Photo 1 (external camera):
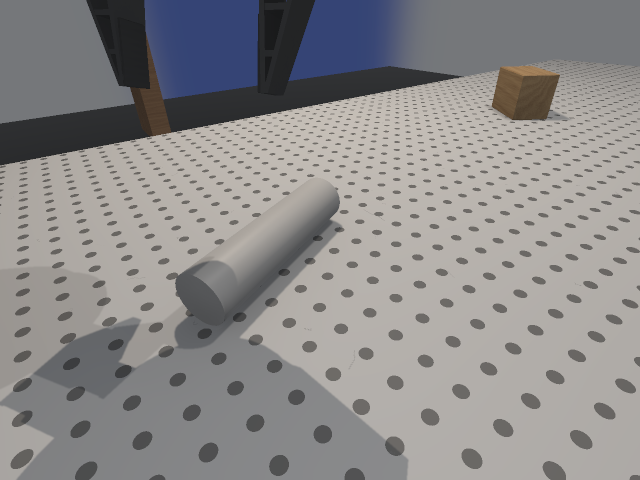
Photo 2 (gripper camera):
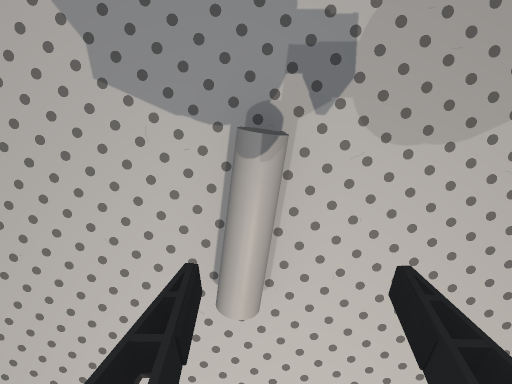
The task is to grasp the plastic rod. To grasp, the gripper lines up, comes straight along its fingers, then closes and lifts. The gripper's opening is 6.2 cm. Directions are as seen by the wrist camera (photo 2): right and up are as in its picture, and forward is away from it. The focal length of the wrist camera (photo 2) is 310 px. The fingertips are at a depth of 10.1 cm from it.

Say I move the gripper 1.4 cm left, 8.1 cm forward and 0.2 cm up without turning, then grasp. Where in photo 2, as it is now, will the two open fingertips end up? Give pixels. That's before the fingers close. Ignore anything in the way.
(201, 236) and (307, 237)

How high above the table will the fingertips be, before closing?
1.2 cm

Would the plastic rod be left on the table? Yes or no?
No

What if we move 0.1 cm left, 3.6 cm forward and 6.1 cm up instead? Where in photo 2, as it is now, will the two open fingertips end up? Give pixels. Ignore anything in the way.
(212, 117) and (353, 116)

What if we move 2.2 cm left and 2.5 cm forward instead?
(157, 261) and (310, 262)

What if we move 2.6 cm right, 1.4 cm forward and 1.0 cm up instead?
(276, 242) and (445, 243)

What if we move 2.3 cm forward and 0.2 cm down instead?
(210, 266) and (366, 268)
